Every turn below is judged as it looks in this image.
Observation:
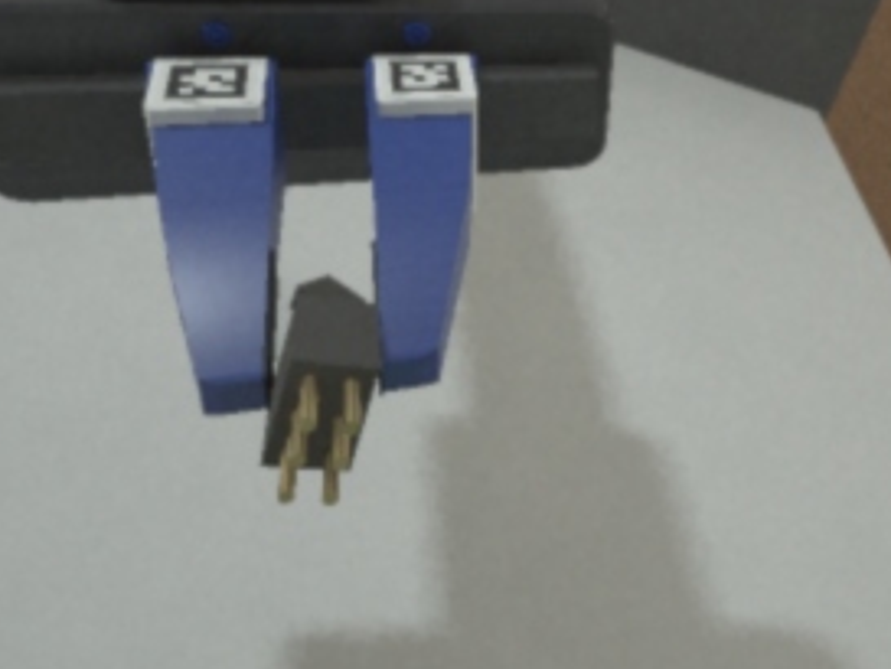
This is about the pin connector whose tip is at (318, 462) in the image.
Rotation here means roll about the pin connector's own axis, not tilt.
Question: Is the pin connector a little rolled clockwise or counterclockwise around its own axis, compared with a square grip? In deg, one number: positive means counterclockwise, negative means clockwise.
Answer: -16.3
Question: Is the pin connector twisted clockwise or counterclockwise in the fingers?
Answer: clockwise
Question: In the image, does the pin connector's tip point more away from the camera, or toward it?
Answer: toward
